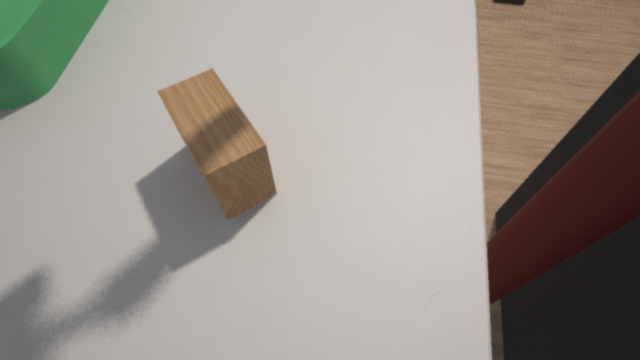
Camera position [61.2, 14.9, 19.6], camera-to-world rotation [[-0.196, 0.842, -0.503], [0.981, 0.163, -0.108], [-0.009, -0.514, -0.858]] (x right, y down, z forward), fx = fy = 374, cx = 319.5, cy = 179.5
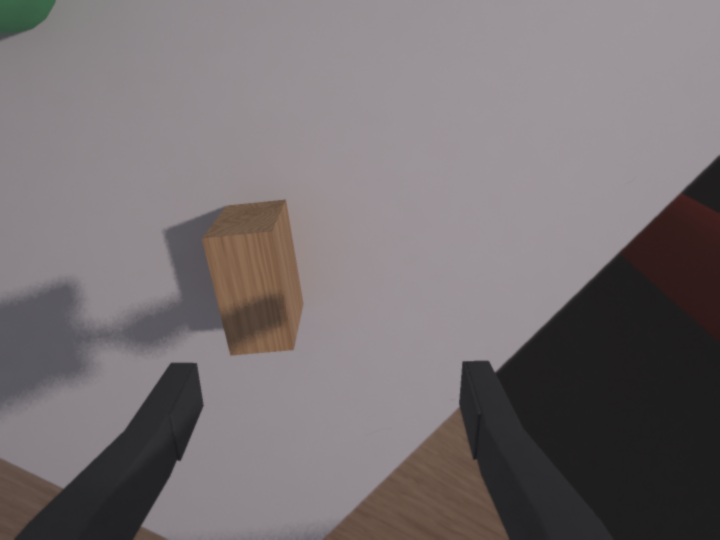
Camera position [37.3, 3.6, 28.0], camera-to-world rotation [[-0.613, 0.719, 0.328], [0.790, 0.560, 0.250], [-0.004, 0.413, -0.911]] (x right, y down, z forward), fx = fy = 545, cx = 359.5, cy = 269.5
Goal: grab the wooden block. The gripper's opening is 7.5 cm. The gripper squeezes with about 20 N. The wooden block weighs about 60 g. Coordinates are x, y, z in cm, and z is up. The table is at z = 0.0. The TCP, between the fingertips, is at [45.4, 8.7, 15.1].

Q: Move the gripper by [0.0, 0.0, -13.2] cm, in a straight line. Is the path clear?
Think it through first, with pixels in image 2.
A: Path of the gripper's tip: [330, 383] to [344, 227]
Height above the table: 15.1 cm to 1.8 cm
After 10.3 cm, a finger hits the wooden block at [260, 265].
Answer: No
